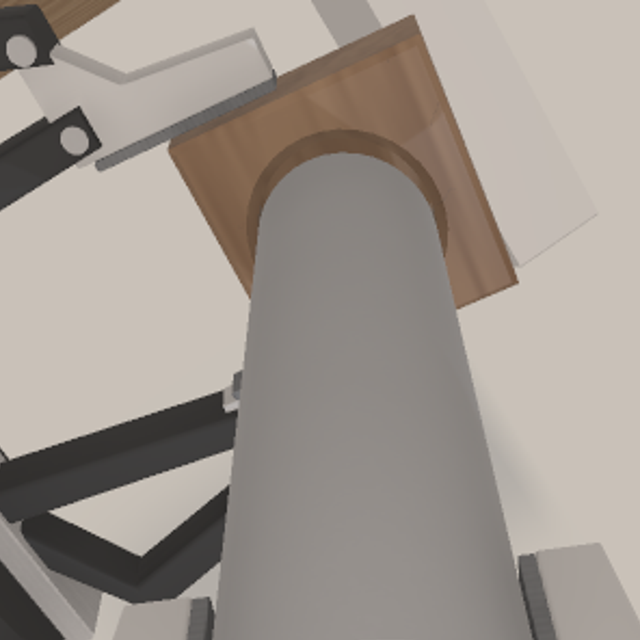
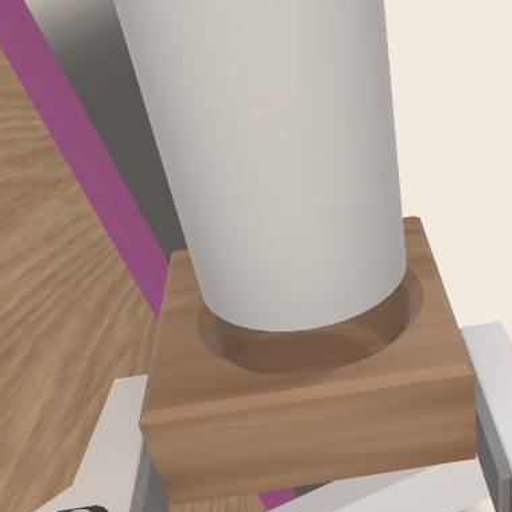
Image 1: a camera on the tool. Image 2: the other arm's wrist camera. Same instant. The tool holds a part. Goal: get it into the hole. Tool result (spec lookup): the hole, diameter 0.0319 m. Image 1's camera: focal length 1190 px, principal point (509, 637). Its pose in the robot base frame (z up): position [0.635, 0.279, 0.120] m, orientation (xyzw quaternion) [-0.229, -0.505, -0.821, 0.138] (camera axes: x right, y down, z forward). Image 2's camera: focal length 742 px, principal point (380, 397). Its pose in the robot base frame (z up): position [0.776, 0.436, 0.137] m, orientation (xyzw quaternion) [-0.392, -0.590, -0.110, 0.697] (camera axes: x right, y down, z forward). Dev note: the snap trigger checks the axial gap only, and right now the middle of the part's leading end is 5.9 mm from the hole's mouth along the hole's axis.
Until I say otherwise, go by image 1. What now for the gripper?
It's lined up and straight, so guide it straight in.
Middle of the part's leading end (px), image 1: (349, 245)
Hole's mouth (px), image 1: (348, 234)
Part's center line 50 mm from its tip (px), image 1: (356, 368)
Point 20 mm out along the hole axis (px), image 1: (351, 275)
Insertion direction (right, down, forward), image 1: [-0.13, -0.61, 0.78]
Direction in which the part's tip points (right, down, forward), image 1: [-0.13, -0.61, 0.78]
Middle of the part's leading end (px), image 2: (304, 270)
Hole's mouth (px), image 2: (310, 302)
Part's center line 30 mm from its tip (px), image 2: (265, 65)
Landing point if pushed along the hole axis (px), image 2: (310, 302)
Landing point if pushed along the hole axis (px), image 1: (348, 234)
